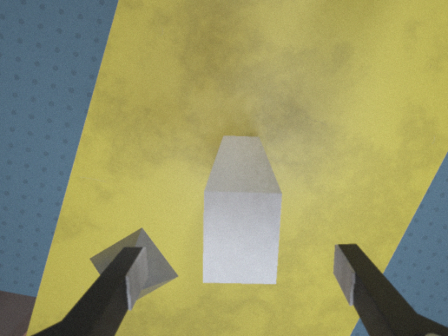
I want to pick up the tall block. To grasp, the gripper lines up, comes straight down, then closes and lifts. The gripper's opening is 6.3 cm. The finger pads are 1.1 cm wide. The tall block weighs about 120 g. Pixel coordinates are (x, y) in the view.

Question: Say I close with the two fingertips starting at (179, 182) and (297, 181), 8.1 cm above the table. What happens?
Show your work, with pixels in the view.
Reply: Way in: clear.
The fingers overlap it by 4.2 cm from their tips.
Width at the pads: 2.8 cm
Once gripped, the pads press on it head-on.
Weight: about 120 g
Center of mass: (240, 184), 0.9 cm horizontally from the middle of where it's gripped
The pads can hold that.
Answer: It's held firmly, and lifts cleanly.
